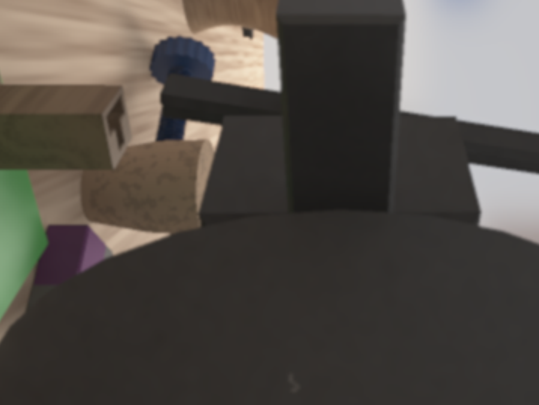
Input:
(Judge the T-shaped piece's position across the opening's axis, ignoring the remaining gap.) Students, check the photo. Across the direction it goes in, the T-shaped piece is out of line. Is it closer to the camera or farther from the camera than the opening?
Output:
Farther
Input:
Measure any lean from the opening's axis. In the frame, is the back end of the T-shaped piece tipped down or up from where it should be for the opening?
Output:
down
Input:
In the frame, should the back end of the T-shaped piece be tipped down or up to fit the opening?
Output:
up
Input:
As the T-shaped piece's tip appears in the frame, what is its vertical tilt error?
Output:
Tip tilted up
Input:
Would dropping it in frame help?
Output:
Yes
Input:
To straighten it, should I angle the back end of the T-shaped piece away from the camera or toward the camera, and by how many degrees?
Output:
Toward the camera, 4.2 degrees
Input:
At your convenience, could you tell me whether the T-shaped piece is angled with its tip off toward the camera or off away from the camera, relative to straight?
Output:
Toward
